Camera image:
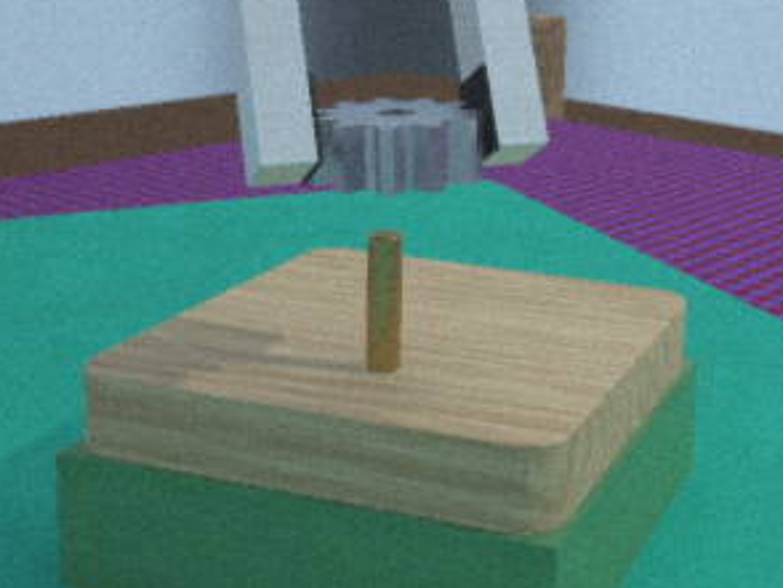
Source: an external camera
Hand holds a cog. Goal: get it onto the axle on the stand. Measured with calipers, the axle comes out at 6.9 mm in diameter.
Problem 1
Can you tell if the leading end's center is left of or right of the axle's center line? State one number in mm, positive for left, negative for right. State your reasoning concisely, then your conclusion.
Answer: Leading end at (397, 175), axle at (385, 233)
Gap along the axis ≈ 12.5 mm
Pushed straight on, it lands at (396, 238)
Its miss has a component of 11.3 px right
Scale that way ≈ 5.15 px/mm
Offset = 11.3 / 5.15 = 2.2 mm
Answer: -2.2
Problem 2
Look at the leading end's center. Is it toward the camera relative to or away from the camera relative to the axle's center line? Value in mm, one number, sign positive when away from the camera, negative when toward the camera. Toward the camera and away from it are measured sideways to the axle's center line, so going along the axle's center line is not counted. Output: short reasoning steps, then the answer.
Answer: Leading end at (397, 175), axle at (385, 233)
Gap along the axis ≈ 12.5 mm
Pushed straight on, it lands at (396, 238)
Its miss has a component of 4.6 px toward the camera
Scale that way ≈ 1.35 px/mm
Offset = 4.6 / 1.35 = 3.4 mm
Answer: -3.4
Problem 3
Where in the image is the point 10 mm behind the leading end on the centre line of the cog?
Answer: (396, 125)
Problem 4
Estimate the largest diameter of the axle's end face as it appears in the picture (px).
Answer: 30 px
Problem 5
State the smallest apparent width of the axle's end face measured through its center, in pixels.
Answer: 8 px
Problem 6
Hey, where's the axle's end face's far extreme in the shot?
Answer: (385, 229)
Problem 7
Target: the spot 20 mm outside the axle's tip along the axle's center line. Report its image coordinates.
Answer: (386, 134)
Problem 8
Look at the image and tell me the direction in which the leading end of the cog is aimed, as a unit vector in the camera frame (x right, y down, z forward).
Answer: [-0.01, 0.99, 0.16]
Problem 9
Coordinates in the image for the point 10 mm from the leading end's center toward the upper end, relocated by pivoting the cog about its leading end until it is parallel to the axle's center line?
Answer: (398, 125)
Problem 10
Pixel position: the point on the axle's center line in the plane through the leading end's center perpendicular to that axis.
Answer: (385, 172)
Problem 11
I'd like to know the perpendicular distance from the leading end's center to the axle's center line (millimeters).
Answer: 4.0 mm
